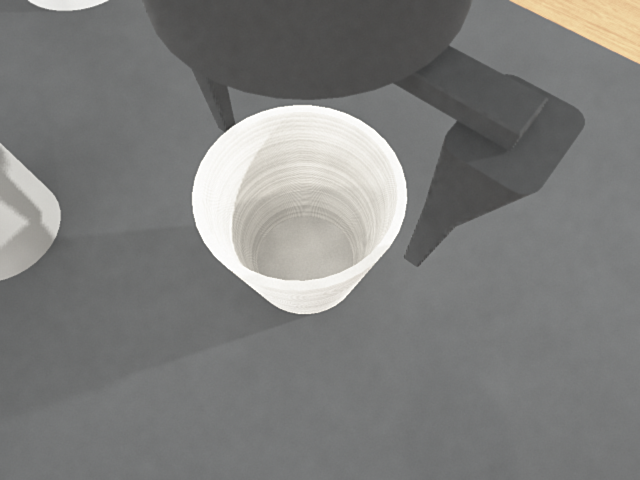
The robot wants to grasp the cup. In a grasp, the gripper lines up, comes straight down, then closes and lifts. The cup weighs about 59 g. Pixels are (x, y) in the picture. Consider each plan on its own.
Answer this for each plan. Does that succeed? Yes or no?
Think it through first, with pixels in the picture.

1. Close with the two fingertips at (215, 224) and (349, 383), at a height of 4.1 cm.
Way in: a finger hits the cup at (200, 181).
Answer: No

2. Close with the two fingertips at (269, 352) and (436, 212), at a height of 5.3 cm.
Way in: clear.
The fingers overlap it by 2.2 cm from their tips.
They meet a corner or a slope.
That's too steep for friction to hold.
Answer: No

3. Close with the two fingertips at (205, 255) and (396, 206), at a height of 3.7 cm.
Way in: clear.
The fingers overlap it by 3.8 cm from their tips.
Width at the pads: 8.0 cm
Once gripped, the pads press on it head-on.
Weight: about 59 g
Center of mass: (303, 233), 0.2 cm horizontally from the middle of where it's gripped
The pads can hold that.
Answer: Yes
